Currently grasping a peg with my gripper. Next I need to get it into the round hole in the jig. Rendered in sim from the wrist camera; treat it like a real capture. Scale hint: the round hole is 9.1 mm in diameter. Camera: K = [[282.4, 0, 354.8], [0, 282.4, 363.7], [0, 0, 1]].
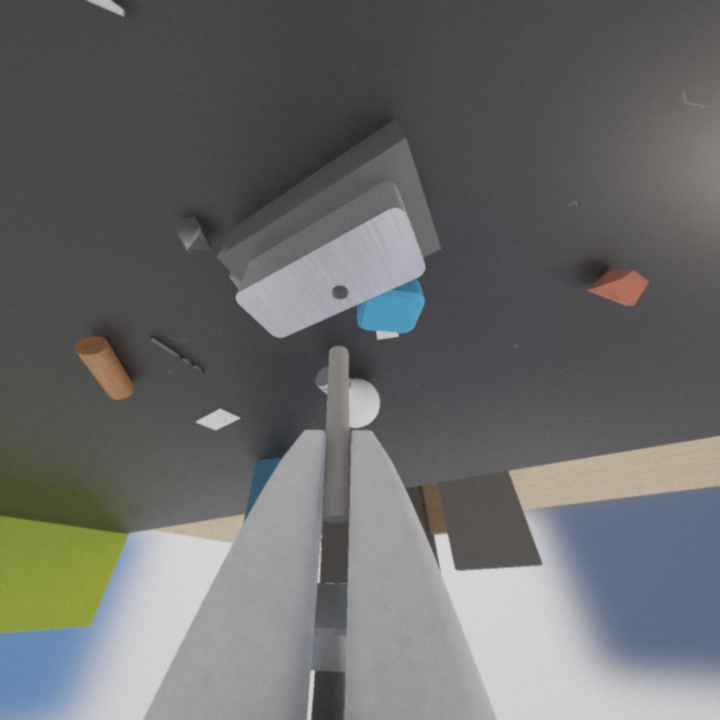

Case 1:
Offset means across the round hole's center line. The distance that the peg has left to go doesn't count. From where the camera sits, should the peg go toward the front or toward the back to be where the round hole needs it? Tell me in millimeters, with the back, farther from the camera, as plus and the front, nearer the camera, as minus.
+1.1 mm
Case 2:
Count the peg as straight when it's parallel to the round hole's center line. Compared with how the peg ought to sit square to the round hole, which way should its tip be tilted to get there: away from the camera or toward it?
Toward it
